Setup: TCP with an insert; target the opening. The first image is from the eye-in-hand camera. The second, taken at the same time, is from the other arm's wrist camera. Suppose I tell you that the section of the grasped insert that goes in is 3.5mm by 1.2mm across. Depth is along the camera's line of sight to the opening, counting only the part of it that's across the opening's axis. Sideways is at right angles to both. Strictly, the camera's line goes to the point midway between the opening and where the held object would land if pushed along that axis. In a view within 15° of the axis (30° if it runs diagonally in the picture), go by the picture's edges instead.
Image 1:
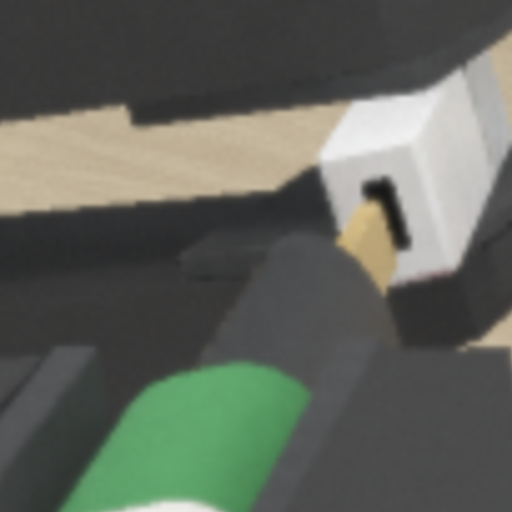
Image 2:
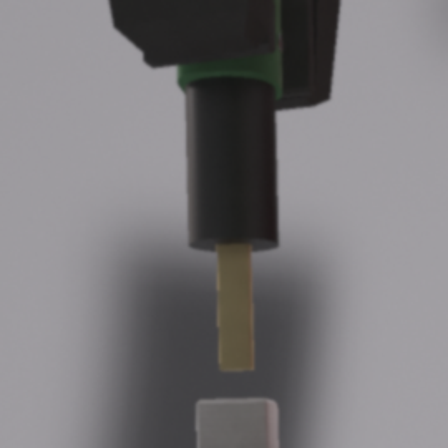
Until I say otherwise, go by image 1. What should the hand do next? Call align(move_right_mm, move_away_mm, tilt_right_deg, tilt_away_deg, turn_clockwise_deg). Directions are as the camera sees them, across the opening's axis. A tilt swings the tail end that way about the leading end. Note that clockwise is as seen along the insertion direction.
align(-0.1, 0.1, 0, 0, 0)

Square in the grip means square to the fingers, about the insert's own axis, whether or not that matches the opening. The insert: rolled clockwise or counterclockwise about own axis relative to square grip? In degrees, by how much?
11° counterclockwise
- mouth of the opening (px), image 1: (386, 215)
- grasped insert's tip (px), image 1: (377, 235)
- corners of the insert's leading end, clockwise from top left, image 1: (354, 205), (379, 199), (399, 266), (375, 271)
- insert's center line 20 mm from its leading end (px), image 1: (297, 392)
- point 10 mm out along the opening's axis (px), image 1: (349, 284)
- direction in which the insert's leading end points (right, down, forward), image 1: [0.01, -0.36, 0.93]
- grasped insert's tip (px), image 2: (236, 369)
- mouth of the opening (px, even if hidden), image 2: (237, 400)
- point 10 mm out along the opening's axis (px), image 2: (235, 307)
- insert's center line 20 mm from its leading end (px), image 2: (232, 185)
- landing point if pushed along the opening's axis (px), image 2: (237, 400)
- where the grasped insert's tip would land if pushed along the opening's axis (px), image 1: (389, 214)

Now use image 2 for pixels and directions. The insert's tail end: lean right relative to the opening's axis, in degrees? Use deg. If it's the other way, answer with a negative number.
0
